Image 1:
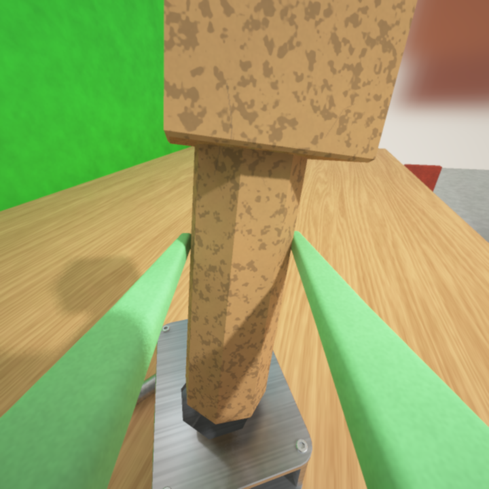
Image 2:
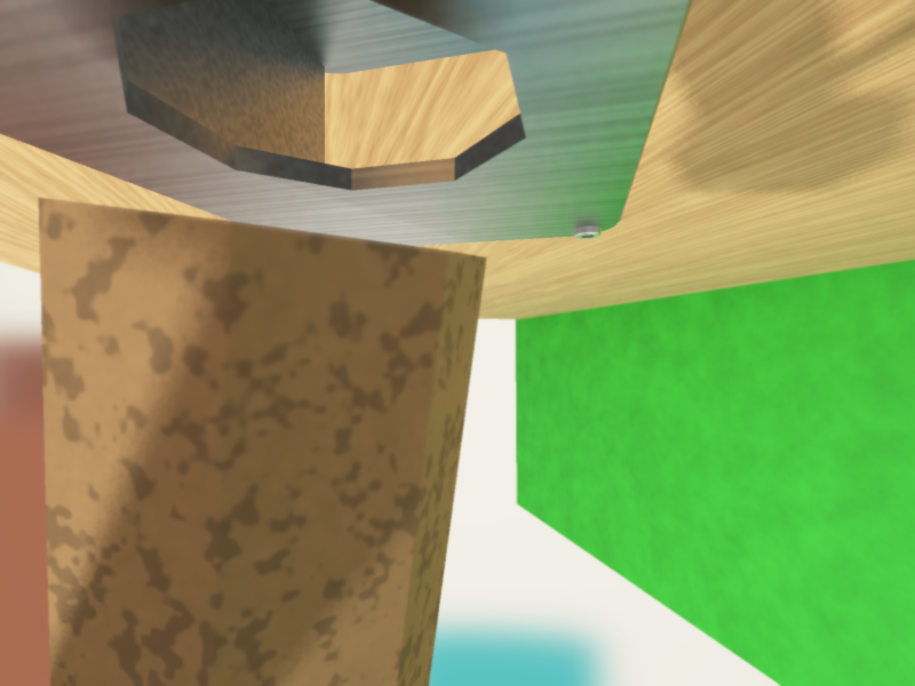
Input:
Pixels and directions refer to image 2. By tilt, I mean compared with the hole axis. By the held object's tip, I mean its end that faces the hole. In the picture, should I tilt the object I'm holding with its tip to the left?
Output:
Yes
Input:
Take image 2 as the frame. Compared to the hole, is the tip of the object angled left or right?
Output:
Right.
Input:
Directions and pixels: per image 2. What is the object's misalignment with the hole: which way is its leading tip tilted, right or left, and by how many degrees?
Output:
Right, 4 degrees
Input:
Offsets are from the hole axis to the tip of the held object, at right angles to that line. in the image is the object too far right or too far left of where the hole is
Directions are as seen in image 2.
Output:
too far left
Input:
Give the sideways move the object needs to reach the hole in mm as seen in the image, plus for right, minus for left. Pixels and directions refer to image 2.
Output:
+4 mm
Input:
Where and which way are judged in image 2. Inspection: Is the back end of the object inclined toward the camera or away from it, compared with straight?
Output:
The back end is inclined 13° away from the camera.
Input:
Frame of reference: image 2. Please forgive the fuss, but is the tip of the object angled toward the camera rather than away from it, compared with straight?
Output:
Yes
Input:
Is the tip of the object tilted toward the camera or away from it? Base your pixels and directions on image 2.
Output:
toward
